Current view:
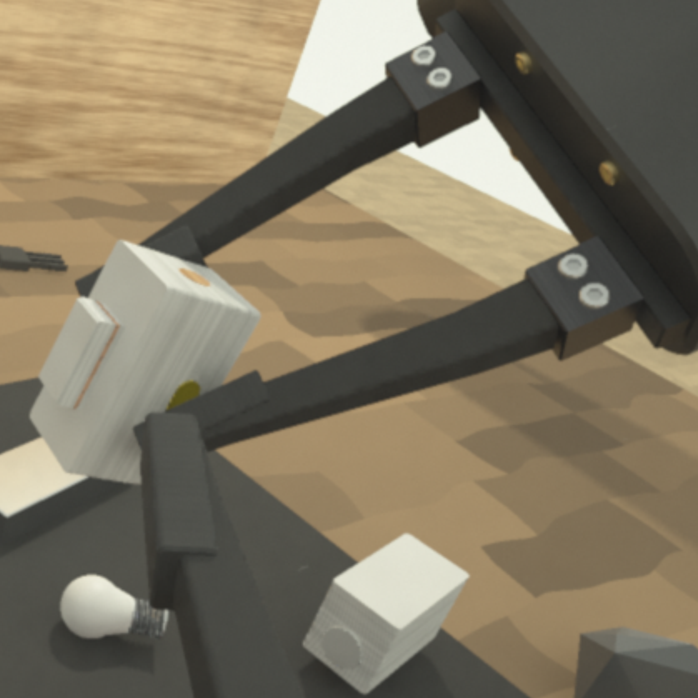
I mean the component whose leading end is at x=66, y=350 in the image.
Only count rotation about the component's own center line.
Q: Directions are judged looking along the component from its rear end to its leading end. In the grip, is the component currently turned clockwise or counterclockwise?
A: Clockwise
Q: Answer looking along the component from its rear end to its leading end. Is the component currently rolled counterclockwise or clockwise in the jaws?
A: Clockwise
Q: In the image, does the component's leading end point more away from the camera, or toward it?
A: Toward
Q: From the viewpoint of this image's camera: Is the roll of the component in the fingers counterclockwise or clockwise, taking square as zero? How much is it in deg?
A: 23° counterclockwise
